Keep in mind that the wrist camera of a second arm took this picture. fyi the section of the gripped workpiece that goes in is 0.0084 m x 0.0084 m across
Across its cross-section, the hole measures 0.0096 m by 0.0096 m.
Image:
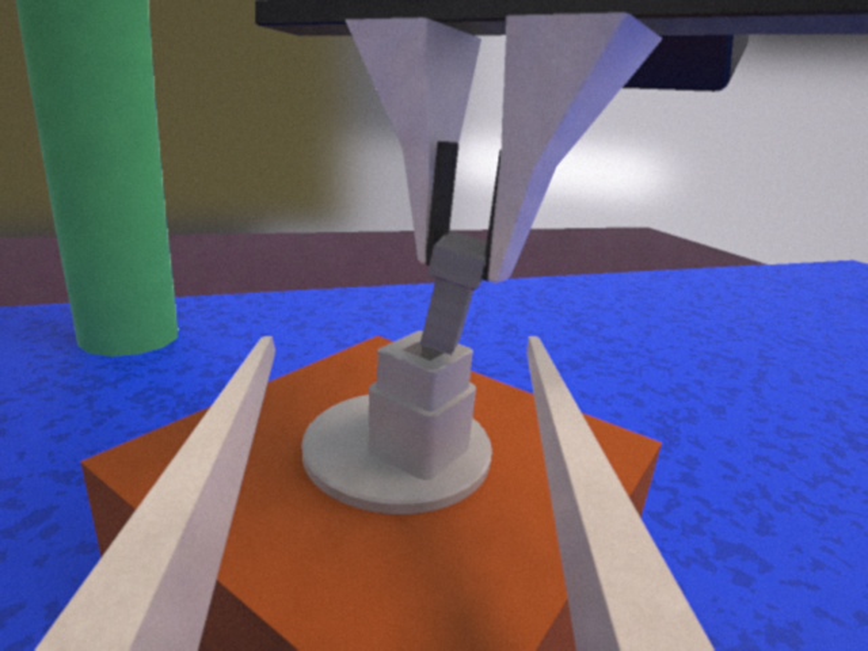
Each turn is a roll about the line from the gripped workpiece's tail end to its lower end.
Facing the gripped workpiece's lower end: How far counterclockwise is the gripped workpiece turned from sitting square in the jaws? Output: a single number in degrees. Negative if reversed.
-20
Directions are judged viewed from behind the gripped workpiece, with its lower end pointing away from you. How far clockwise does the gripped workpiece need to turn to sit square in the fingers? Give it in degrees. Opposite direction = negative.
20
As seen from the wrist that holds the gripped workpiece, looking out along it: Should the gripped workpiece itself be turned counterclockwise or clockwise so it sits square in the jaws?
clockwise
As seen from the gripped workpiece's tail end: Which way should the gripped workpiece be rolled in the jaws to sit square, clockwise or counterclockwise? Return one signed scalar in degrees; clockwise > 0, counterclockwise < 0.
20
